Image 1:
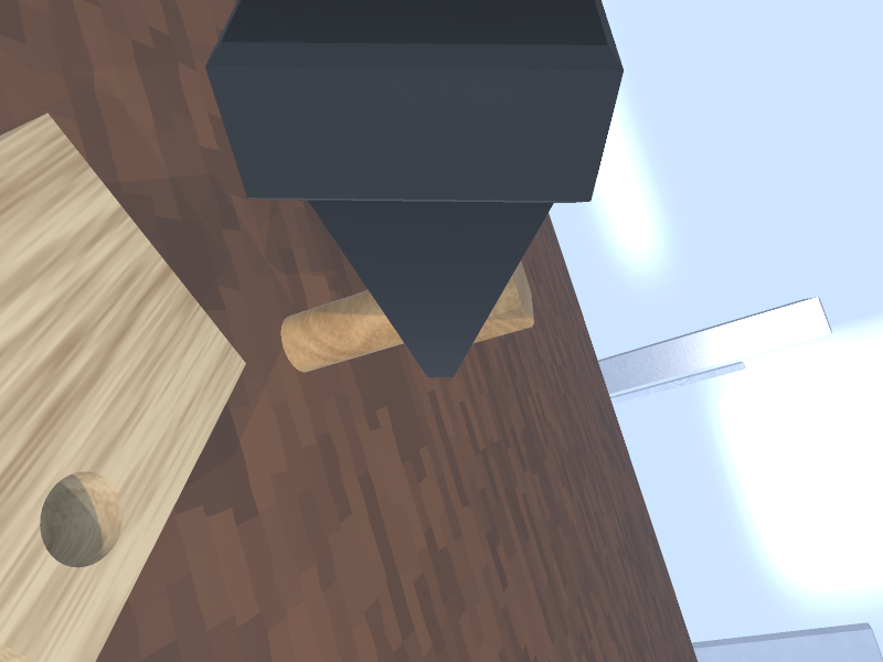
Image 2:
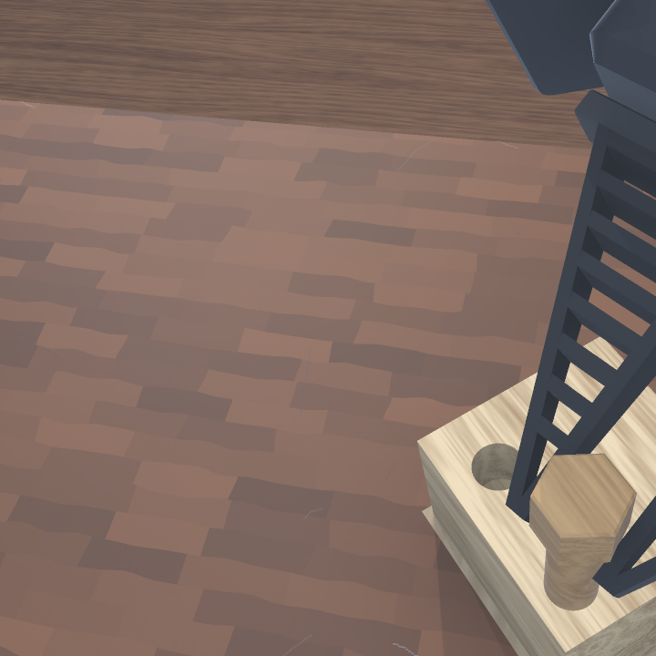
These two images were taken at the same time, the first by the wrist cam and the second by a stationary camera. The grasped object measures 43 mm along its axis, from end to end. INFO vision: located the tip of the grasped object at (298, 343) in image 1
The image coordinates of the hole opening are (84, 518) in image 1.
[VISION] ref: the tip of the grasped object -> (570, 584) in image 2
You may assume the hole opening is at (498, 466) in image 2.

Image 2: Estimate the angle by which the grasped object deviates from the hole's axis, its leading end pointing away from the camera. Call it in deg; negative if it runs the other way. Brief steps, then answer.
If it were straight, the grasped object would be seen about 22° from end-on
It's seen about 21° from end-on
Its rear end leans 22 - 21 = 1° nearer to the camera, so its leading end points further from the camera
=> 1
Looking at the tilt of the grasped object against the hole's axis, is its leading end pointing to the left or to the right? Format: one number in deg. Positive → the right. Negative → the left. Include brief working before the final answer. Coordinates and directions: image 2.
Leading end at (570, 584)
30 mm back along its center line: (579, 523)
If it were straight, that would be at (572, 520)
The difference has a component of 6.4 px to the right
At about 5.79 px/mm, that's 6.4 / 5.79 = 1.1 mm
Its rear end leans asin(1.1 / 30) = 2° that way, so its leading end points to the left
=> -2
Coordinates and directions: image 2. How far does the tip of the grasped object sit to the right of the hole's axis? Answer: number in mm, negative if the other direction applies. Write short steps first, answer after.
Leading end at (570, 584), hole at (498, 466)
Gap along the axis ≈ 17.9 mm
Pushed straight in, it lands at (570, 616)
Its miss has a component of 64.3 px to the right
Scale that way ≈ 4.49 px/mm
Offset = 64.3 / 4.49 = 14.3 mm
=> 14.3
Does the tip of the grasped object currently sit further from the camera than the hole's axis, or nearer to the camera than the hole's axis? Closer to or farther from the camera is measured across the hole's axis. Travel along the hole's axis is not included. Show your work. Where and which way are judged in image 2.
Image 2: leading end at (570, 584), hole at (498, 466)
Image 1: leading end at (298, 343), hole at (84, 518)
Let g be the gap along the axis, d the offset away from image 2's camera, and s the offset to the right in image 2
s ≈ 14.3 mm
In image 2 it looks -24.5 mm out along the axis: 0.47 g + 0.88 d - 0.05 s = -24.5
In image 1 it looks 35.2 mm out along the axis: 0.64 g - 0.74 d - 0.22 s = 35.2
Solving: g = 17.7 mm, d = -36.5 mm
=> Nearer
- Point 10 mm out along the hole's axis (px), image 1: (140, 508)
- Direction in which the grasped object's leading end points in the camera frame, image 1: [-0.92, 0.27, 0.29]
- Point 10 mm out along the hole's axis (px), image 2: (496, 446)
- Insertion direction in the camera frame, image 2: [0.18, 0.58, 0.79]
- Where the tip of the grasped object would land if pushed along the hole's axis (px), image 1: (220, 364)
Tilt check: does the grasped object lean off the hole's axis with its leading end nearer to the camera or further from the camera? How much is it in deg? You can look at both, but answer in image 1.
Nearer, 1°
